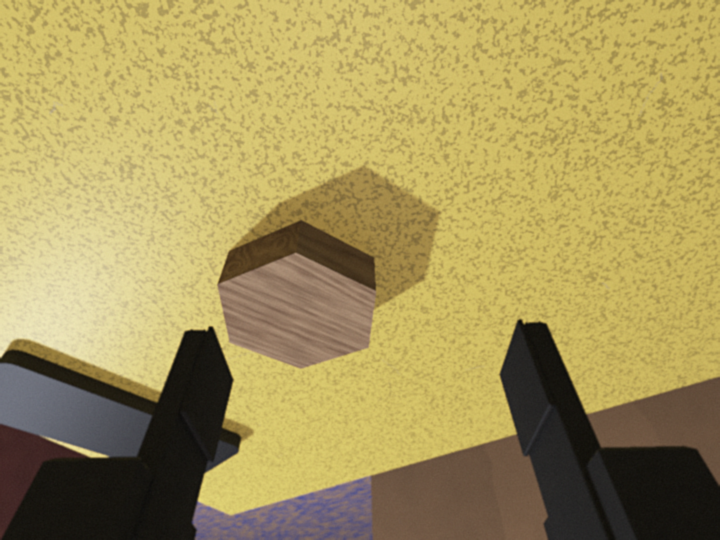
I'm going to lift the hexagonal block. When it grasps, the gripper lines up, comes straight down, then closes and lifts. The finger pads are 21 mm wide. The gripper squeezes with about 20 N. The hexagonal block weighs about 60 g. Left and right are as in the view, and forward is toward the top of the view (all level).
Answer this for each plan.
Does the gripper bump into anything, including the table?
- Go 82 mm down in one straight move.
No
